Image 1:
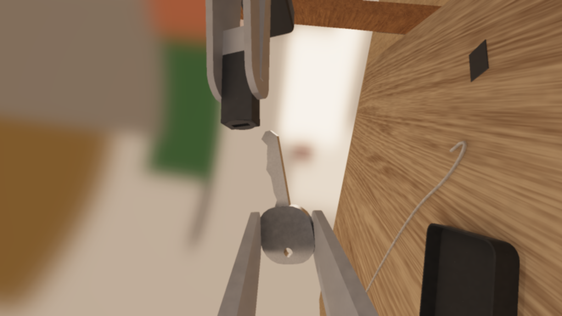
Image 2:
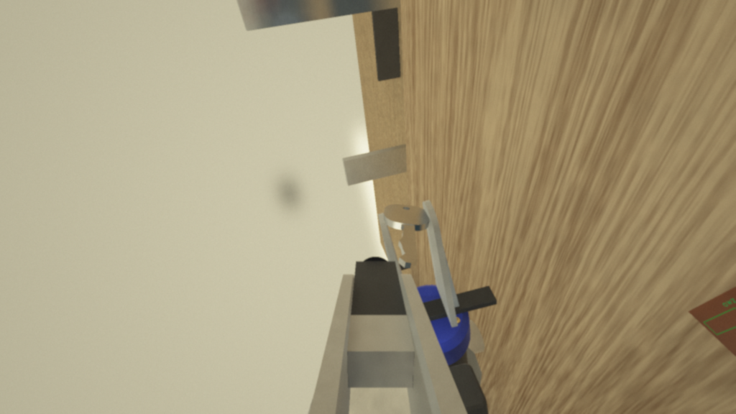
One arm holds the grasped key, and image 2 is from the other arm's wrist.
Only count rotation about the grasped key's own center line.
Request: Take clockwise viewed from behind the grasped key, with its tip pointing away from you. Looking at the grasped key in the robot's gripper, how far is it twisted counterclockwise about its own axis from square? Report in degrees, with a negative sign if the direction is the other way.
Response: 21
